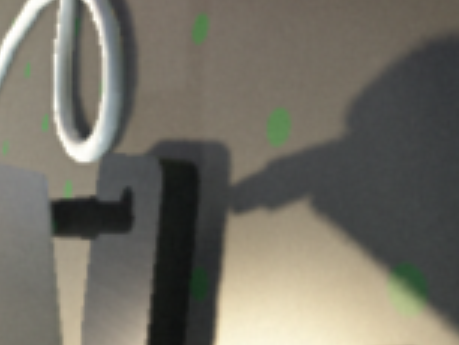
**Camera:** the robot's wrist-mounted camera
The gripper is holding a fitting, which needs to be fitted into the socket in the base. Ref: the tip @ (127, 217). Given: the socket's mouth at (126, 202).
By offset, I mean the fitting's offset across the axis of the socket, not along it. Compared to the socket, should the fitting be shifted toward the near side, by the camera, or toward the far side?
Toward the far side, 12 mm.

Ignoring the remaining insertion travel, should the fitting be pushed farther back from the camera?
Yes.

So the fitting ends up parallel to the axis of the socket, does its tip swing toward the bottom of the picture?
Yes
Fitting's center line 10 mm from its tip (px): (79, 217)
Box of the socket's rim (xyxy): [119, 185, 133, 218]
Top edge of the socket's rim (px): (127, 185)
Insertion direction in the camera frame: [0.93, 0.12, 0.34]
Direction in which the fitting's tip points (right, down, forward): [0.91, 0.05, 0.40]
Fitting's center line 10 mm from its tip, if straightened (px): (78, 213)
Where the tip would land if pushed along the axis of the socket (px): (149, 219)
